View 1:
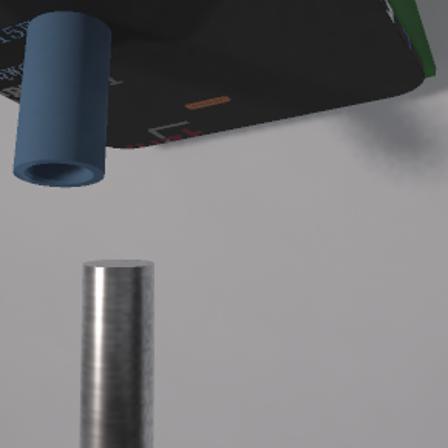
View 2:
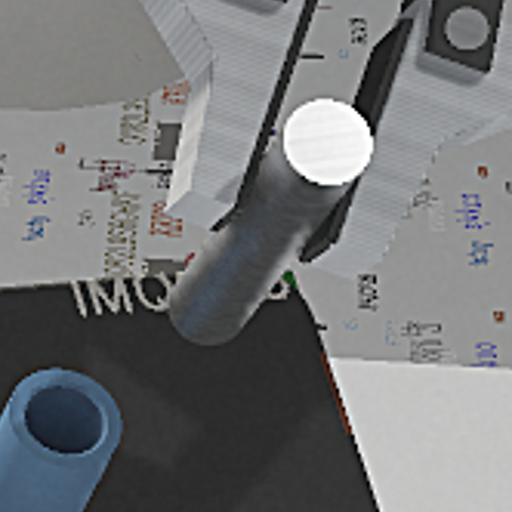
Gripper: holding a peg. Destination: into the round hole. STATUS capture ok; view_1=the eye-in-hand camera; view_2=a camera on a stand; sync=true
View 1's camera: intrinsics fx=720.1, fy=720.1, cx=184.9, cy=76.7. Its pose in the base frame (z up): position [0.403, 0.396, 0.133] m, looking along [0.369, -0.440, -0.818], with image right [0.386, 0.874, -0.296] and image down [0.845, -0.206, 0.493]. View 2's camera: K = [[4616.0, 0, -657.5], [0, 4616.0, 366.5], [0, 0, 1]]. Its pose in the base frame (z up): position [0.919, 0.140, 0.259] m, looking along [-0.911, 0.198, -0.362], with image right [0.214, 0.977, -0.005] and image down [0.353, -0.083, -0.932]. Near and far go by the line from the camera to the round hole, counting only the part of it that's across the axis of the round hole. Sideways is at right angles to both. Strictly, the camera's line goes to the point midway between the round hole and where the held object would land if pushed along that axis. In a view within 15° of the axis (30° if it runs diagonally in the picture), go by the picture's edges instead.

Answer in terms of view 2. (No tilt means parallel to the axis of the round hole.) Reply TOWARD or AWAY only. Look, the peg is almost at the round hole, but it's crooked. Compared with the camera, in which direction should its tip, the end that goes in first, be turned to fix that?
TOWARD
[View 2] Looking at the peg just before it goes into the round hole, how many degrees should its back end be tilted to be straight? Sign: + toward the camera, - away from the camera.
-17.1°
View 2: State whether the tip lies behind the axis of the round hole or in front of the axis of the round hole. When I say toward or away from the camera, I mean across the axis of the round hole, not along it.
behind
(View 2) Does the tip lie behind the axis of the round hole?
yes
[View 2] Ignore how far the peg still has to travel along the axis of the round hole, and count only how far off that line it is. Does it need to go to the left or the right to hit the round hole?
left
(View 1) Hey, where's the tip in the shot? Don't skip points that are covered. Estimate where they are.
(118, 263)
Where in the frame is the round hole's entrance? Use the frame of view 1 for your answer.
(59, 174)
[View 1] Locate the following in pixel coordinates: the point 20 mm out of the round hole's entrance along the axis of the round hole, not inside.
(48, 314)
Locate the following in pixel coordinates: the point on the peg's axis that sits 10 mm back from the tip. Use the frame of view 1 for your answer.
(117, 345)
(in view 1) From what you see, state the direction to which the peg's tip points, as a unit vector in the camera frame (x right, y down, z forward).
[0.00, -0.99, 0.14]
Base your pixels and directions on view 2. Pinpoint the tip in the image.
(207, 307)
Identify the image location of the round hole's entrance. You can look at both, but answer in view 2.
(65, 418)
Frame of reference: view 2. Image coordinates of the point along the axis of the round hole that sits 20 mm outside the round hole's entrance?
(111, 326)
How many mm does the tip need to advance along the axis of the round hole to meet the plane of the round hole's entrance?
15.2 mm
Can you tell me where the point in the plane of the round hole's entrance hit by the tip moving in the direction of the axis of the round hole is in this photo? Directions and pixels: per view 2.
(170, 376)
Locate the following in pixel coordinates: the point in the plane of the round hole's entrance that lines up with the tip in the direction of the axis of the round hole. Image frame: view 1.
(122, 149)
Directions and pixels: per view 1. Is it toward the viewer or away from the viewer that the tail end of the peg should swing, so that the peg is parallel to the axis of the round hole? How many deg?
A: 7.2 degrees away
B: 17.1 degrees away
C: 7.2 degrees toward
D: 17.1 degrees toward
D
